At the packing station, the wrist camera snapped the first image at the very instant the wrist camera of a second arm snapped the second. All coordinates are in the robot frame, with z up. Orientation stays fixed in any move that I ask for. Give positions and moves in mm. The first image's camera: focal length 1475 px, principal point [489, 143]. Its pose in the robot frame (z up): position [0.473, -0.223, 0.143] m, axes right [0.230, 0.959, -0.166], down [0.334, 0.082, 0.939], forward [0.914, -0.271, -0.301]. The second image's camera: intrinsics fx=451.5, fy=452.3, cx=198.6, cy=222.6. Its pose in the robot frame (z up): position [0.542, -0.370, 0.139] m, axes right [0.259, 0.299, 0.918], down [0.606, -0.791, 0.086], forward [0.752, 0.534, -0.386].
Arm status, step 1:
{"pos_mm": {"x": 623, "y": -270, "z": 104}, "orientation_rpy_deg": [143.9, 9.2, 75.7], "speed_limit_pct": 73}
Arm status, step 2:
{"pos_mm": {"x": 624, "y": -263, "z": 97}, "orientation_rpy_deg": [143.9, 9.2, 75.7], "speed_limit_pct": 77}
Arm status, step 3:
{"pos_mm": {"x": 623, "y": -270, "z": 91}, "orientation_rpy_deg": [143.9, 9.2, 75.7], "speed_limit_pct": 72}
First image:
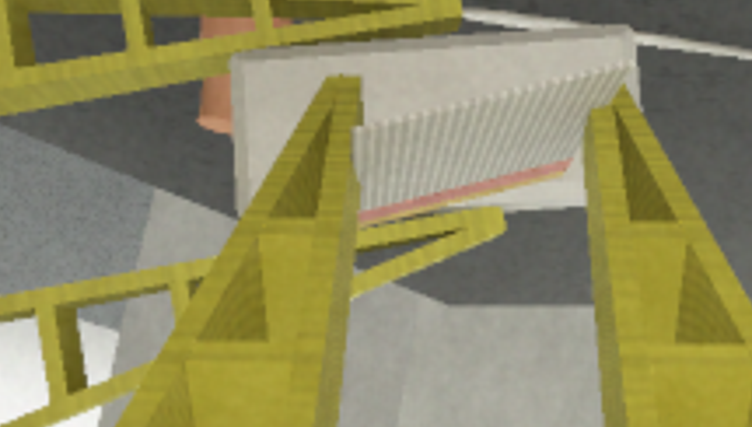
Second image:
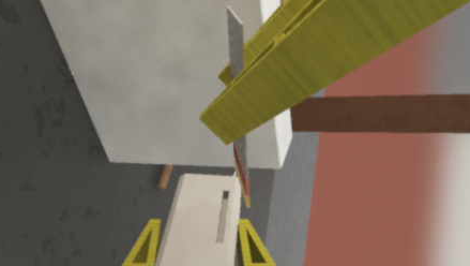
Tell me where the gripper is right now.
{"x": 623, "y": -270, "z": 91}
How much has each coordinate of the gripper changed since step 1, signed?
{"x": 0, "y": 0, "z": -13}
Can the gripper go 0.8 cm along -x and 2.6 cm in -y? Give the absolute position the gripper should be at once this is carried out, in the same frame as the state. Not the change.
{"x": 615, "y": -296, "z": 91}
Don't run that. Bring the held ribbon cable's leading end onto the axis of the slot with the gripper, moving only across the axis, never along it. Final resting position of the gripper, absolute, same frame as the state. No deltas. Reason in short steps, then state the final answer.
Now at {"x": 623, "y": -270, "z": 91}
Move by {"x": -1, "y": -1, "z": -6}
x: 623 - 1 = 622
y: -270 - 1 = -271
z: 91 - 6 = 85
Answer: {"x": 622, "y": -271, "z": 85}
